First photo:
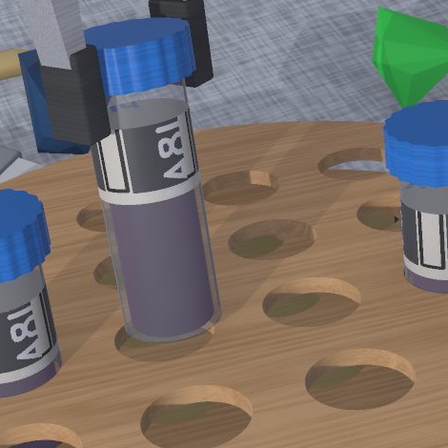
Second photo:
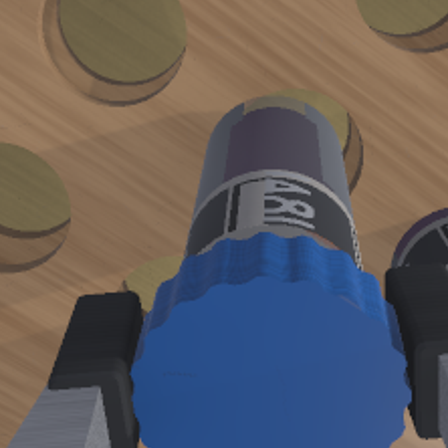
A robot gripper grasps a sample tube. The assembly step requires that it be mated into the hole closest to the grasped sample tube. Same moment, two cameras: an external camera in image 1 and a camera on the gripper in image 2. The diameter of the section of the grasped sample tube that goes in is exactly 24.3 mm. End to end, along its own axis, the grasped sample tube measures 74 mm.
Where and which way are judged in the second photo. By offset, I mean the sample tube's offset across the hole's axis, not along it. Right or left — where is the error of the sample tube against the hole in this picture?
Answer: Left

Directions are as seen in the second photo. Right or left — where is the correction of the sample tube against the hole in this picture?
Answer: Right

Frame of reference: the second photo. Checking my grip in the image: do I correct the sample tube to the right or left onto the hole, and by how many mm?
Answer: Right, 3.6 mm

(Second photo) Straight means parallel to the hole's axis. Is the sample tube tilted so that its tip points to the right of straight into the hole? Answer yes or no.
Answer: yes

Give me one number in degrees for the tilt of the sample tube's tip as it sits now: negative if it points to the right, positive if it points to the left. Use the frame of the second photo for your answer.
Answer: -4°

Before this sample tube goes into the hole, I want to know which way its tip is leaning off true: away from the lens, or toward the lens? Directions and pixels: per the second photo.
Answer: Toward the lens

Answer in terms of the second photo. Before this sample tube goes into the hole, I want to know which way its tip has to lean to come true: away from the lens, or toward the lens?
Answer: Away from the lens

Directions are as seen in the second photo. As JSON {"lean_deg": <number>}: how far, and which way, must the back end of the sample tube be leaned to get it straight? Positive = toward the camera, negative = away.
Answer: {"lean_deg": 4}

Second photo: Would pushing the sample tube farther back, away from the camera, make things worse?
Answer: No
